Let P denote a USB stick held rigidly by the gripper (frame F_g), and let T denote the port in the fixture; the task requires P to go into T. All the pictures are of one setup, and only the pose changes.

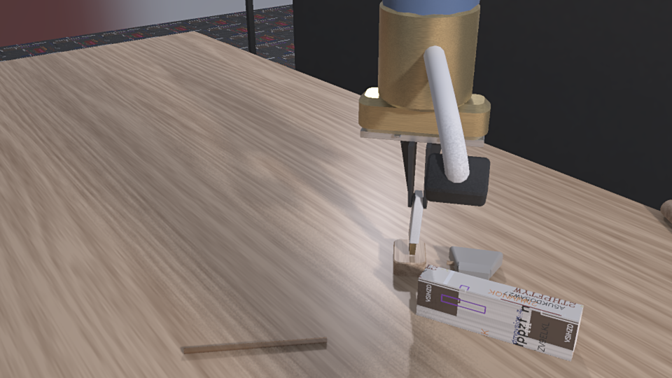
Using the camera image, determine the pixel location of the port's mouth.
(411, 247)

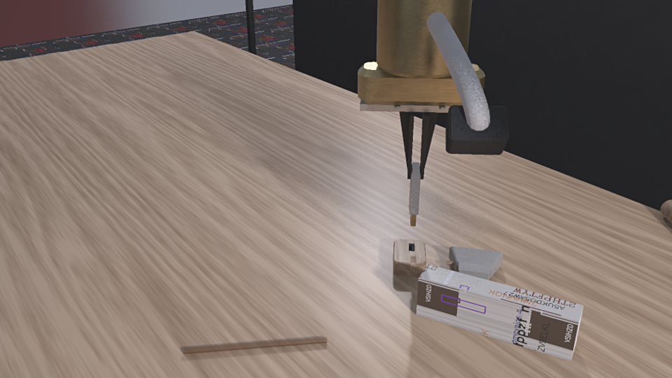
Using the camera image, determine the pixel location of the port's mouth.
(411, 247)

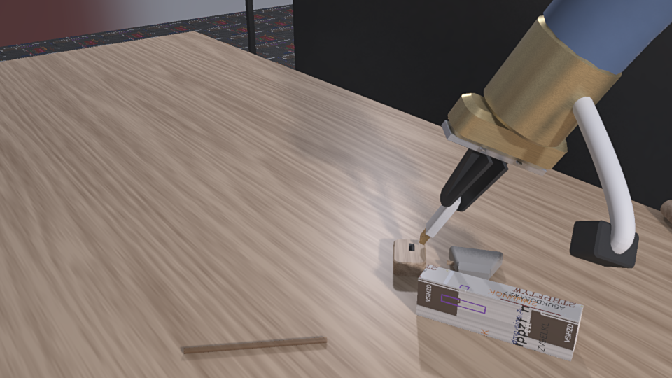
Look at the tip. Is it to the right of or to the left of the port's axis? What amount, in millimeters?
right, 8.2 mm
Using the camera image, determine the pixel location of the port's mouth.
(411, 247)

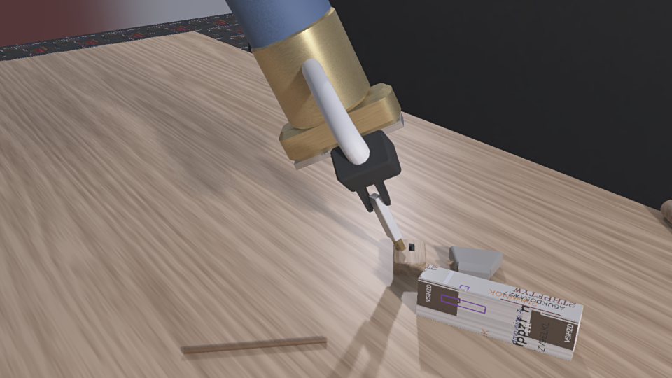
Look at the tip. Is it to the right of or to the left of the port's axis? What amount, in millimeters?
left, 9.1 mm
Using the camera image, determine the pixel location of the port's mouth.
(411, 247)

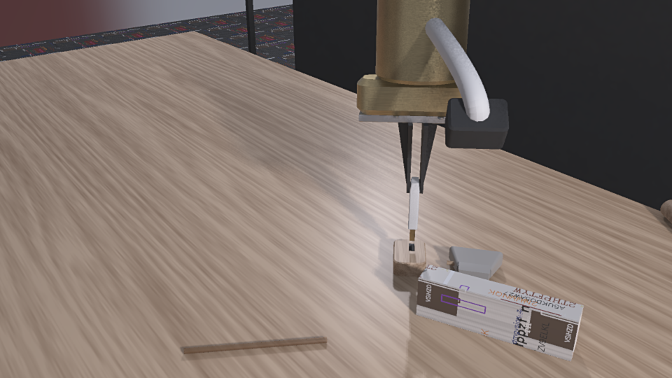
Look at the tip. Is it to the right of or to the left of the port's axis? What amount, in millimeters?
left, 0.1 mm
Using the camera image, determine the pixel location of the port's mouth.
(411, 247)

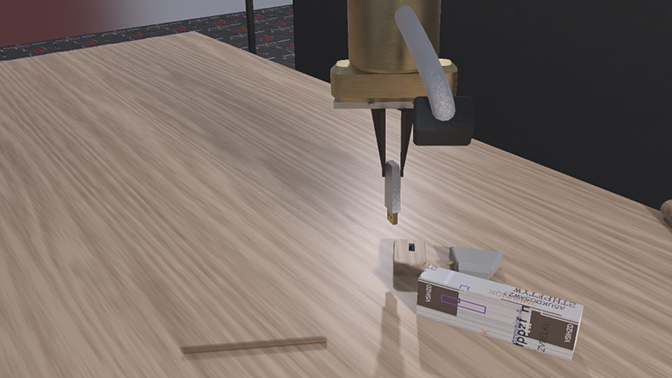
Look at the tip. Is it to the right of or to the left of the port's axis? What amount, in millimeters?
left, 17.3 mm
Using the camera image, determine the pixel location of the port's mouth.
(411, 247)
